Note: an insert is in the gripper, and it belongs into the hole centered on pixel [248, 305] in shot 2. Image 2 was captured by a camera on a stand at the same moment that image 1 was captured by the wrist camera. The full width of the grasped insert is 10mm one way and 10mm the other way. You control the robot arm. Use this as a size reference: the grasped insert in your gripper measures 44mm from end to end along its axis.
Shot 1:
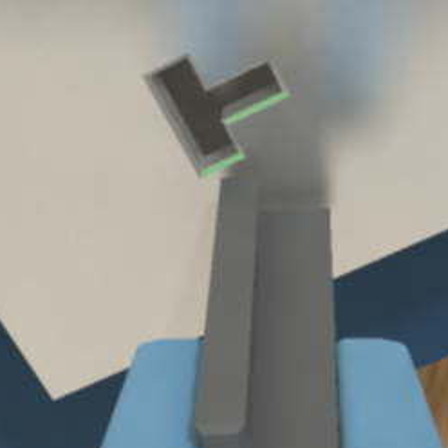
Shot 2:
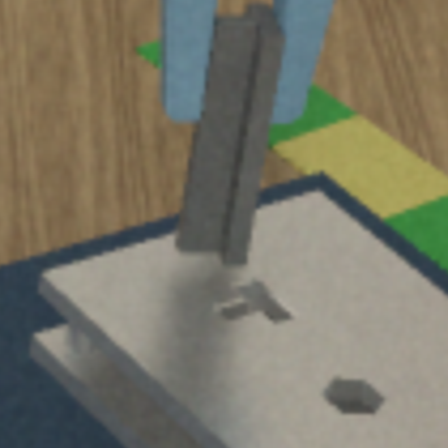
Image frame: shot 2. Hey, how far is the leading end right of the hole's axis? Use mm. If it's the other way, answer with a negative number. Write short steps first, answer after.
Leading end at [206, 251], hole at [248, 305]
Gap along the axis ≈ 2.5 mm
Pushed straight in, it lands at [204, 263]
Its miss has a component of 50.4 px left
Scale that way ≈ 6.4 px/mm
Offset = 50.4 / 6.4 = 7.9 mm
So: -7.9
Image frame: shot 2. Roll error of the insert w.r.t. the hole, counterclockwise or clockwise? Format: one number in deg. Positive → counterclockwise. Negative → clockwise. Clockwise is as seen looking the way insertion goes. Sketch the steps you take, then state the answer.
Across its leading end, its midline runs from [179, 251] to [234, 250]
Matched to the hole, that would run from [184, 257] to [229, 244]
So it's rolled about 23° clockwise
So: -23
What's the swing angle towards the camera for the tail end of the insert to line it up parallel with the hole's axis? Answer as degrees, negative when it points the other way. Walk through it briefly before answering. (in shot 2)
Leading end at [206, 251]
30 mm back along its center line: [233, 93]
If it were straight, that would be at [233, 93]
The difference has a component of 0.0 px farther from the camera
At about 3.35 px/mm, that's 0.0 / 3.35 = 0.0 mm
Its tail end leans asin(0.0 / 30) = 0° that way
So: 0
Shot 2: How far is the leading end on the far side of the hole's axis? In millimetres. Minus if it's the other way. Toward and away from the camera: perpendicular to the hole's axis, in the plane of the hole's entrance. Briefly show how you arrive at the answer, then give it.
Shot 2: leading end at [206, 251], hole at [248, 305]
Shot 1: leading end at [277, 221], hole at [225, 102]
Let g be the gap along the axis, d the offset away from shot 2's camera, and s the offset to the right in shot 2
s ≈ -7.9 mm
In shot 2 it looks 7.1 mm out along the axis: 0.82 g + 0.57 d = 7.1
In shot 1 it looks 10.4 mm out along the axis: 0.36 g + 0.92 d - 0.16 s = 10.4
Solving: g = 2.4 mm, d = 9.0 mm
So: 9.0
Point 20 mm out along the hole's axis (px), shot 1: [215, 191]
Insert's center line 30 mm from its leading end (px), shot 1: [273, 384]
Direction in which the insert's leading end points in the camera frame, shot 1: [0.03, -0.55, 0.84]
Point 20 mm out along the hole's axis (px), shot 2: [267, 200]
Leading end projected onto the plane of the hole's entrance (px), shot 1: [278, 210]
